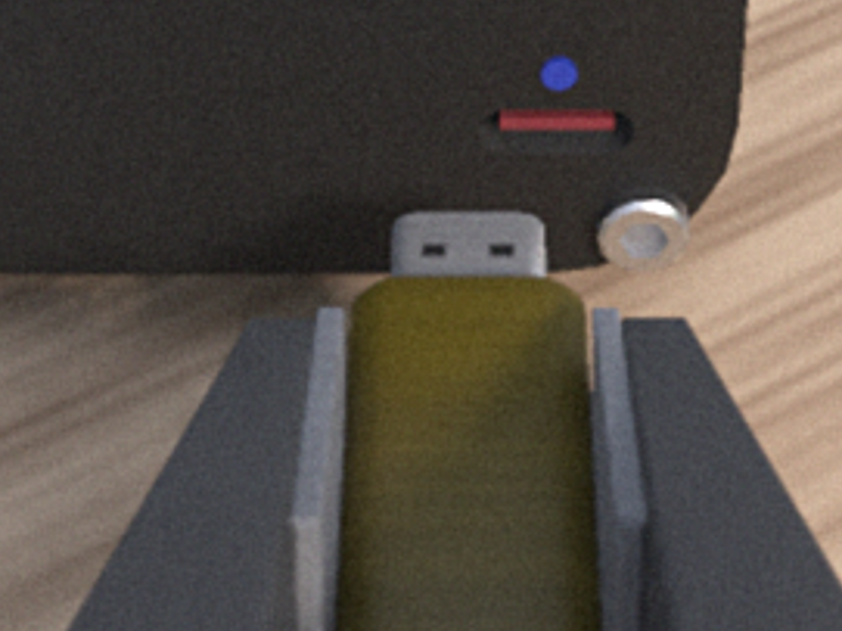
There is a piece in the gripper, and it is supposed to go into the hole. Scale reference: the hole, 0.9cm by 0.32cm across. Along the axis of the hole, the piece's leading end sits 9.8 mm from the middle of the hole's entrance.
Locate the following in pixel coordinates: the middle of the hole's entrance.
(557, 132)
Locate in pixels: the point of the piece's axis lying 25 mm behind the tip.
(468, 565)
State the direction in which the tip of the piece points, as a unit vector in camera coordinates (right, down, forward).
[0.00, -0.59, 0.81]
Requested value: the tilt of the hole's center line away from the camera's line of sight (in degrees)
38°
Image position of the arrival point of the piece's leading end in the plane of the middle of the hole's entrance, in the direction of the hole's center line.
(468, 119)
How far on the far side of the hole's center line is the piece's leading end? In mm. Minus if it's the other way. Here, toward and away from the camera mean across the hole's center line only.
-1.1
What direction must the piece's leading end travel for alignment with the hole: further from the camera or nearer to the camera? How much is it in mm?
Further, 1.1 mm
